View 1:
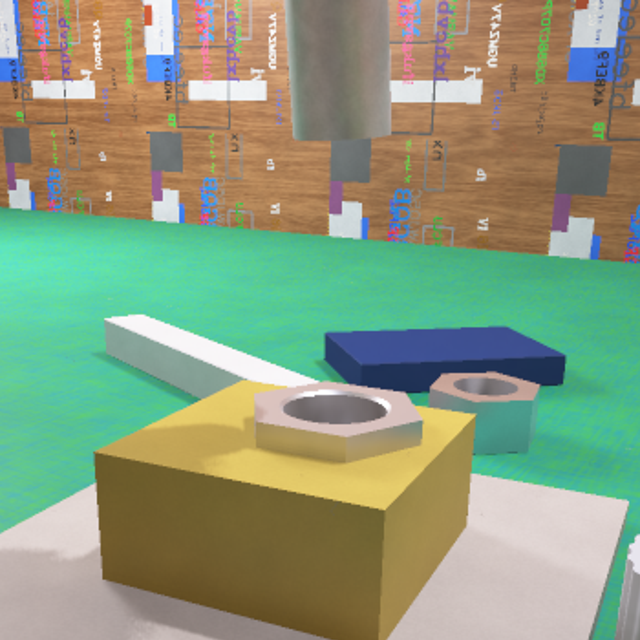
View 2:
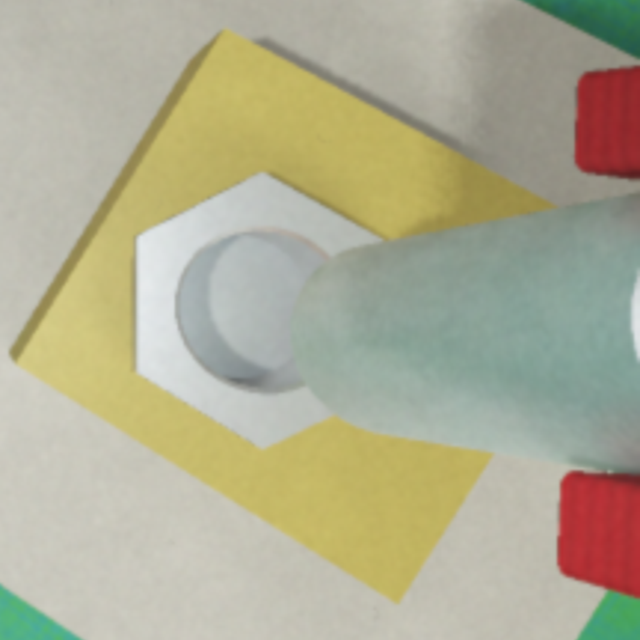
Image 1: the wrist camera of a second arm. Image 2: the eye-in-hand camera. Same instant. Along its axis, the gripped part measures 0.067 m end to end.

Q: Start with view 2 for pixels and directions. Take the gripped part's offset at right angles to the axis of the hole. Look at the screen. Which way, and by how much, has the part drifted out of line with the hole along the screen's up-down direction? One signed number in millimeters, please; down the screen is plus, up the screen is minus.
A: +1 mm

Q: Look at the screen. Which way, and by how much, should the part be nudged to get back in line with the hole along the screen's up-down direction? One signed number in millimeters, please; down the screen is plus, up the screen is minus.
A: -1 mm

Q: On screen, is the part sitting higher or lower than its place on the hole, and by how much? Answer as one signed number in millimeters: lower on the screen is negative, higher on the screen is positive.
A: -1 mm

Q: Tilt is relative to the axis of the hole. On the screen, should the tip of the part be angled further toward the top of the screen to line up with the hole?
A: Yes

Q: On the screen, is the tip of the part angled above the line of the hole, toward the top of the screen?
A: No

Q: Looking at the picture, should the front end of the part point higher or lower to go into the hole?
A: higher

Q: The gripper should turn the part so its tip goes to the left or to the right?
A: So the tip goes to the right.

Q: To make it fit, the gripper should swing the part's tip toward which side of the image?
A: Right
